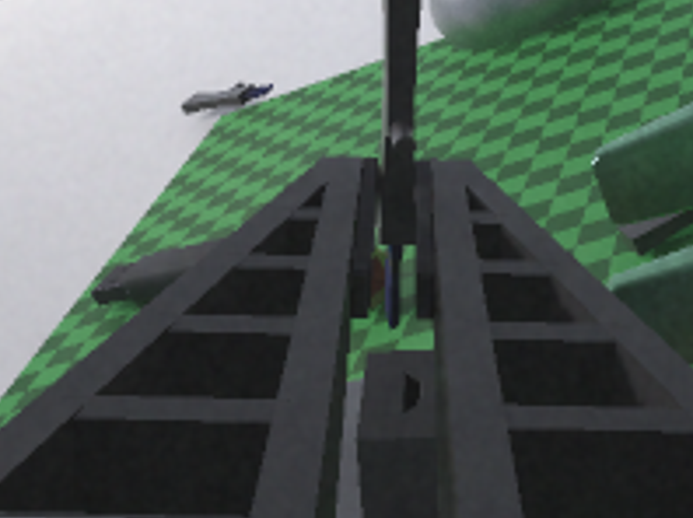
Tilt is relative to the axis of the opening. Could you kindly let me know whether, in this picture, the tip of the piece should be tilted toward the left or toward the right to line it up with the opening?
The tip should be tilted toward the right.

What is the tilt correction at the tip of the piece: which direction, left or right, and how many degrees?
Right, 5°

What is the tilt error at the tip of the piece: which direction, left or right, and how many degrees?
Left, 5°

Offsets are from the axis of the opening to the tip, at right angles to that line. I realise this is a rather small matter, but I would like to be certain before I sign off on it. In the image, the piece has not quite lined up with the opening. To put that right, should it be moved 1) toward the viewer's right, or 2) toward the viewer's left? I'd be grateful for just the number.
1

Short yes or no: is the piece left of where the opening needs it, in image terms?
Yes

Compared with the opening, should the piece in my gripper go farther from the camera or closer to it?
It should go closer to the camera.

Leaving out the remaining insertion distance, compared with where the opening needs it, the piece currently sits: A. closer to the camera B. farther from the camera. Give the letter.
B

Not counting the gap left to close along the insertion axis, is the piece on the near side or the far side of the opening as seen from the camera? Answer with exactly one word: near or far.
far

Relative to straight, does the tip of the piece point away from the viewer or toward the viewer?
toward
